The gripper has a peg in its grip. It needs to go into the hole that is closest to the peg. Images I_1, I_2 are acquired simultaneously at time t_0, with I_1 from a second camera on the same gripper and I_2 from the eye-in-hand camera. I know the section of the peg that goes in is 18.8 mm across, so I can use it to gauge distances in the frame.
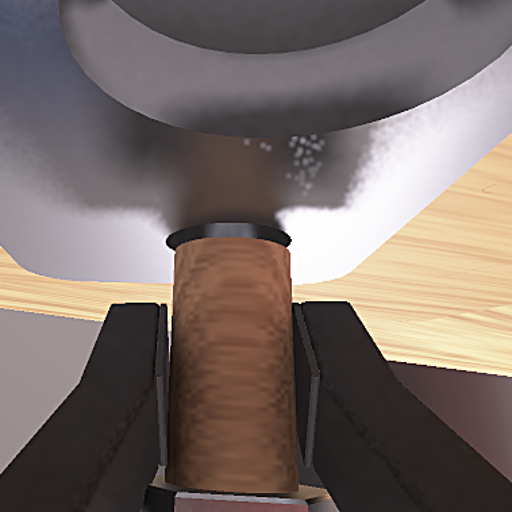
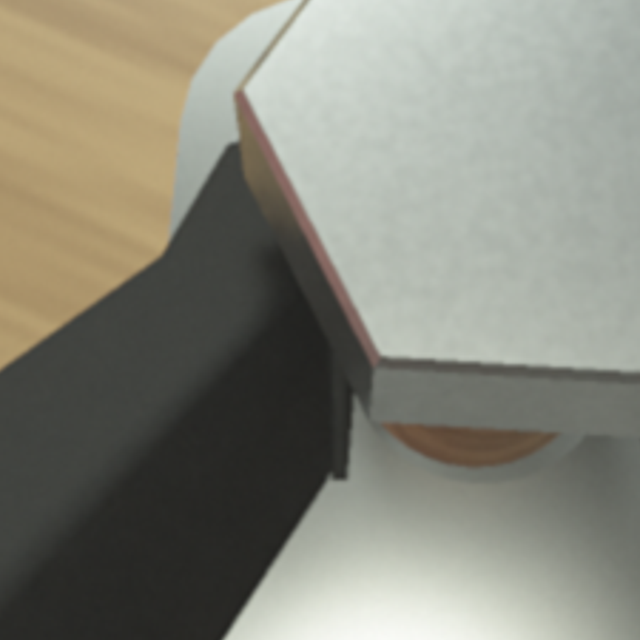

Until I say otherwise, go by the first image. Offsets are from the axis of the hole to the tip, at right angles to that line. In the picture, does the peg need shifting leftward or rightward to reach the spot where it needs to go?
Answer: It needs shifting leftward.

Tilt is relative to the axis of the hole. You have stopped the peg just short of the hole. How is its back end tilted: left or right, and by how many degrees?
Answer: Left, 2°
